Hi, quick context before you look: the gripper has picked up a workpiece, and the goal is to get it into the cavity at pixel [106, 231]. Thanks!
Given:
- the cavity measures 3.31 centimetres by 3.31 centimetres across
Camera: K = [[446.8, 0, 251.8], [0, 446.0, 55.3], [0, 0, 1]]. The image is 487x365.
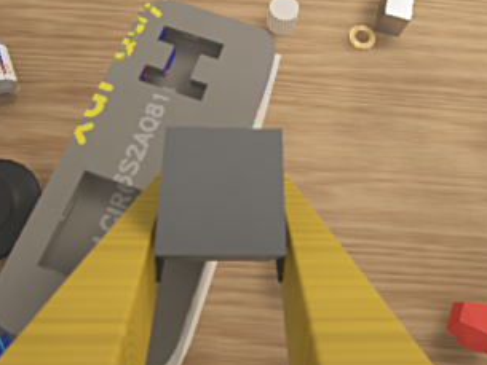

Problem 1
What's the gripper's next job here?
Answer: Twist the workpiece 17.9° clockwise, as seen from its rear end. Shift the workpiece 39.0 mm to the left and 6.8 mm toward the bottom of the picture. Then guide it straight in.
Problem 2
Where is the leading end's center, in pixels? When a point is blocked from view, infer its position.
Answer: (221, 211)
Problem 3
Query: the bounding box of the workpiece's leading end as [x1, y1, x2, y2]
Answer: [171, 164, 268, 261]
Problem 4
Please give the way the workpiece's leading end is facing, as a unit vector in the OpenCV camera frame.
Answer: [-0.06, 0.45, 0.89]
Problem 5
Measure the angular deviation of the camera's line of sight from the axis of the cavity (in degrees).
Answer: 14.1°
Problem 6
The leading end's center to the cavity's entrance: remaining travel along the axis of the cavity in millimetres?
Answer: Unclear from nearly end-on: about 0 to 12 mm. A side view would settle it.
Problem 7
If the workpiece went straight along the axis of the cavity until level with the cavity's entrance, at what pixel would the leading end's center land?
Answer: (221, 211)
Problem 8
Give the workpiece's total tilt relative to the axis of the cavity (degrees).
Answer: 0.0°
